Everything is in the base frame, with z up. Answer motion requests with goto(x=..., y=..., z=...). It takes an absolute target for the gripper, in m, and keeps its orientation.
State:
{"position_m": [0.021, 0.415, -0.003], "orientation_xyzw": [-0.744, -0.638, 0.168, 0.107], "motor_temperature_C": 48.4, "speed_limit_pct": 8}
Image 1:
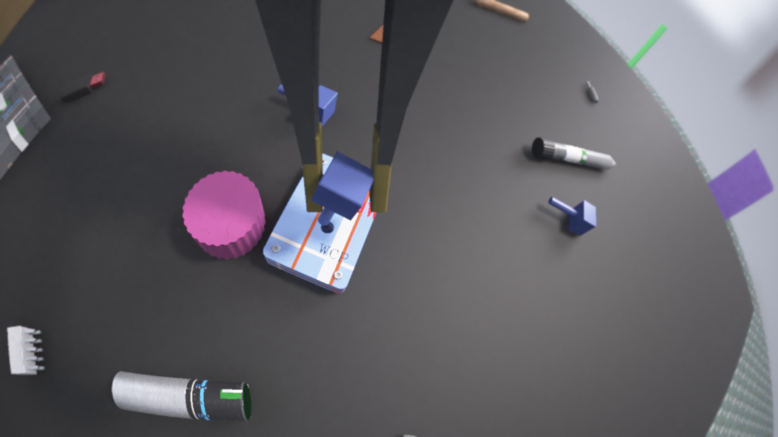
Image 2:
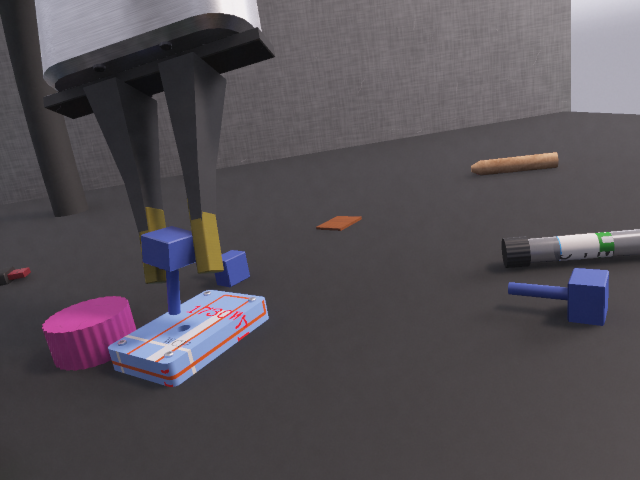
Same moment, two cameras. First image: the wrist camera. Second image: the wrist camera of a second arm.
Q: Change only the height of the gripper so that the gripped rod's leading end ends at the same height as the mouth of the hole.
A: goto(x=0.021, y=0.415, z=-0.011)
